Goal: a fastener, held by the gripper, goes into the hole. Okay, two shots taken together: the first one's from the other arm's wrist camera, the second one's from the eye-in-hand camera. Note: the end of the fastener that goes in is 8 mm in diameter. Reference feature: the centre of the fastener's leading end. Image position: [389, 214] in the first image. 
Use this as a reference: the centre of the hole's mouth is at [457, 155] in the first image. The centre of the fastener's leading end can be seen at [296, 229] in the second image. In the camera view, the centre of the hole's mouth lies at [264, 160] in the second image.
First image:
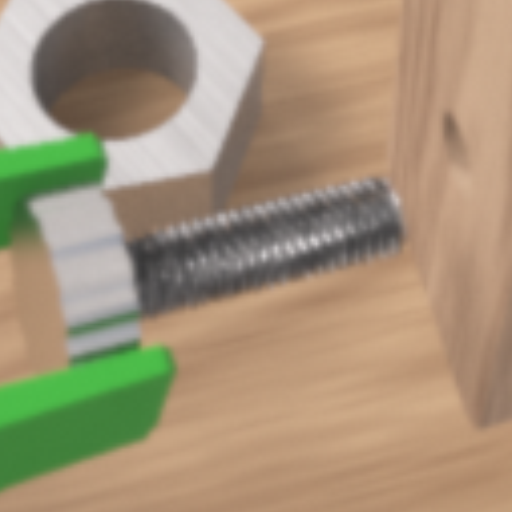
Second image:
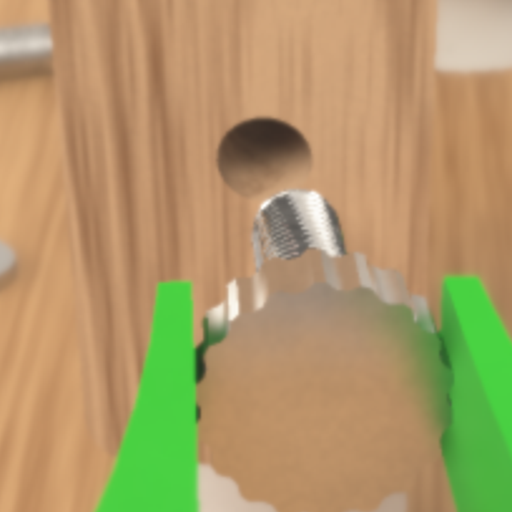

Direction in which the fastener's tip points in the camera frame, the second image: [-0.04, -0.45, 0.89]

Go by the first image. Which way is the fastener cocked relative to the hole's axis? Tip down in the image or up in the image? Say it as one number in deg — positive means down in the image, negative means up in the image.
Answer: 0
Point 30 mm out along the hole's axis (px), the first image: [160, 229]
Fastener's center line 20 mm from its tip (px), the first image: [198, 263]
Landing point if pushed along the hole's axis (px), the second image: [298, 183]
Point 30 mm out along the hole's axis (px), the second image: [247, 352]
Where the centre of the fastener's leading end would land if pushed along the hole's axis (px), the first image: [465, 195]

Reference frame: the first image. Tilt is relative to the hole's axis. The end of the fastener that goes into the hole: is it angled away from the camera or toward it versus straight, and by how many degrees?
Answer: Away from the camera, 12°

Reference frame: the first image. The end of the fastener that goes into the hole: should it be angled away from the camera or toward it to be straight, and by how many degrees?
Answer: Toward the camera, 12°
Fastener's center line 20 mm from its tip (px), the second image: [310, 320]
